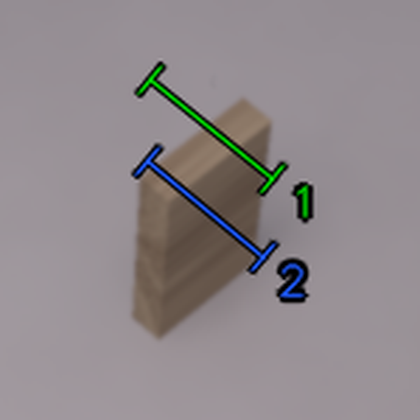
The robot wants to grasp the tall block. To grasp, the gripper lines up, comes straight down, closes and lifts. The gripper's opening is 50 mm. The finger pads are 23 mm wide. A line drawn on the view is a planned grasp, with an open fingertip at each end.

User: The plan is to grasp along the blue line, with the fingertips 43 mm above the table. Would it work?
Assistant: Yes.
